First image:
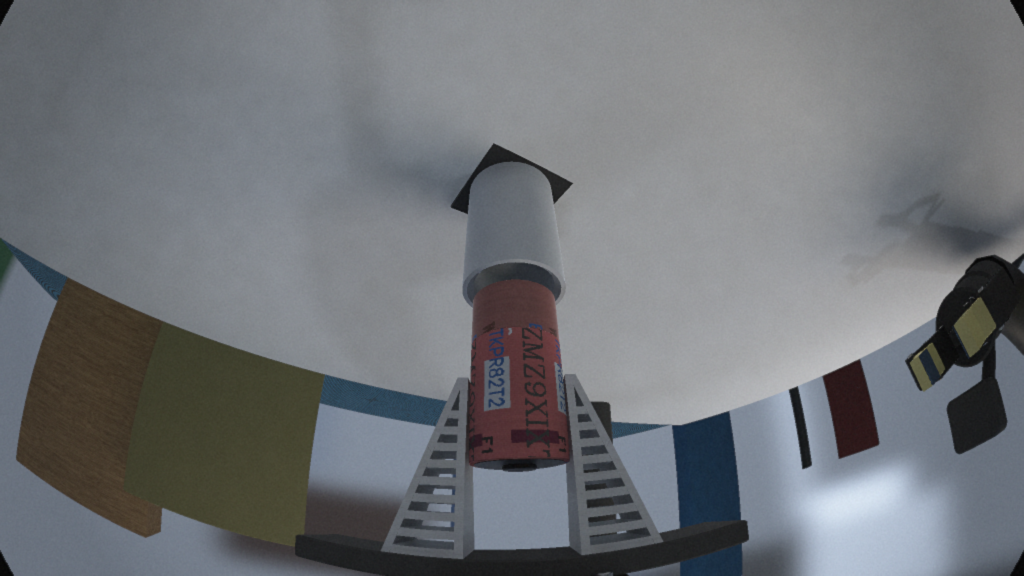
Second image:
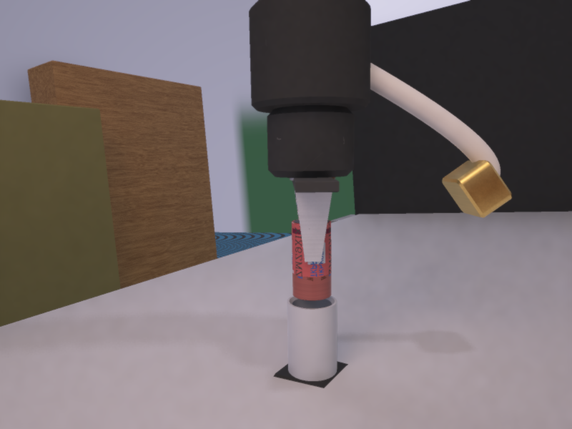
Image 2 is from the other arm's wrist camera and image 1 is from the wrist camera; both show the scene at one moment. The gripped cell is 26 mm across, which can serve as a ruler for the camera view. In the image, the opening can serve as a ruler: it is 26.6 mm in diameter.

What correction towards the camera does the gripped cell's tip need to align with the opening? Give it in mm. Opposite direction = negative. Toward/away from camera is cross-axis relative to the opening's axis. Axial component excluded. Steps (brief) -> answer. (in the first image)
The first image: tip at (514, 303), opening at (514, 292)
The second image: tip at (312, 294), opening at (311, 300)
Let g be the gap along the axis, d the offset away from the first image's camera, and s the offset to the right in the first image
s ≈ -0.1 mm
In the first image it looks 3.4 mm out along the axis: 0.82 g + 0.57 d = 3.4
In the second image it looks 0.1 mm across the axis (right is positive): -1.0 d + 0.06 s = 0.1
Solving: g = 4.2 mm, d = -0.1 mm
Answer: -0.1

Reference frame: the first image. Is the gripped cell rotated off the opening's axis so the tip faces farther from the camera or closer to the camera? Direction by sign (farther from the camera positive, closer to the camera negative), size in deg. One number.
0
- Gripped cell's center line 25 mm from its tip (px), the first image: (516, 377)
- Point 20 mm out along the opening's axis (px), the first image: (516, 348)
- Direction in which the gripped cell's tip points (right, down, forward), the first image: [-0.03, -0.82, 0.58]
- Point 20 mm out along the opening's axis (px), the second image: (311, 271)
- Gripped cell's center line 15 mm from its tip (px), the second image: (311, 272)
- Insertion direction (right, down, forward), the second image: [0.02, 0.99, 0.14]
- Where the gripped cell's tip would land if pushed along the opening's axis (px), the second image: (312, 300)
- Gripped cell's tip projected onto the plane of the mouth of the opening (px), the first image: (513, 292)
